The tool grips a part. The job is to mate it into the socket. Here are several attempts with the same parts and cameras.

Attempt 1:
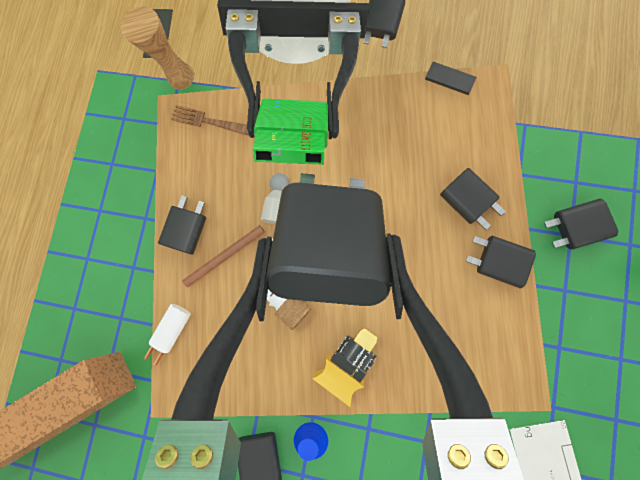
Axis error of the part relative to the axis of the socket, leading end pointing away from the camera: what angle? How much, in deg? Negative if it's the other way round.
-1

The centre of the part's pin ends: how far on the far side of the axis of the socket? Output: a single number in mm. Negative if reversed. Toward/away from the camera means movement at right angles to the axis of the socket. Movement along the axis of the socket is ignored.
+6.7

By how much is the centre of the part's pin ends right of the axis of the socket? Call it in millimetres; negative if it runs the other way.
+19.9
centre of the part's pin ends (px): [332, 179]
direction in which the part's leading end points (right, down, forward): [0.05, -0.72, 0.70]

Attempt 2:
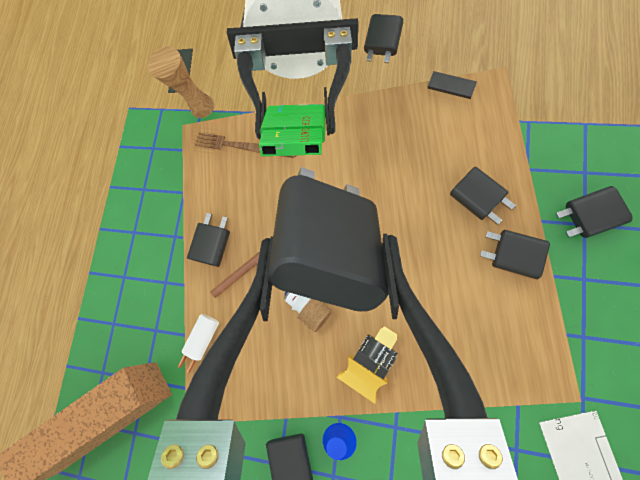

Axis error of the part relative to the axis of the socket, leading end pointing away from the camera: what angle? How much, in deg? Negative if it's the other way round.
-4

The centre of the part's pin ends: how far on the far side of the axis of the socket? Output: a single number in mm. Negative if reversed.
-2.8

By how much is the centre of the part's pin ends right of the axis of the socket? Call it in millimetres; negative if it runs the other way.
+19.6
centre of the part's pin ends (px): [328, 180]
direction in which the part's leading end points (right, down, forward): [0.01, -0.70, 0.71]

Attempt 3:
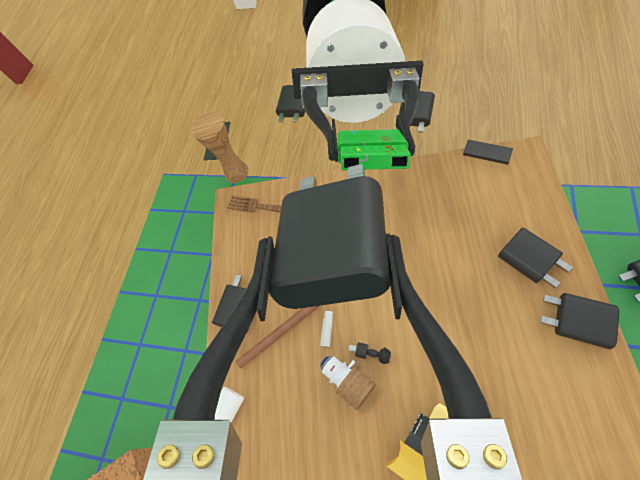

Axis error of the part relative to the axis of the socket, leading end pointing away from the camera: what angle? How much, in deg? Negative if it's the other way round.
-22

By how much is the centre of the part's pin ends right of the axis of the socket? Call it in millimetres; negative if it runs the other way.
-19.8
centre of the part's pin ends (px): [332, 174]
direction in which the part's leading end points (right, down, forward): [0.05, -0.76, 0.64]
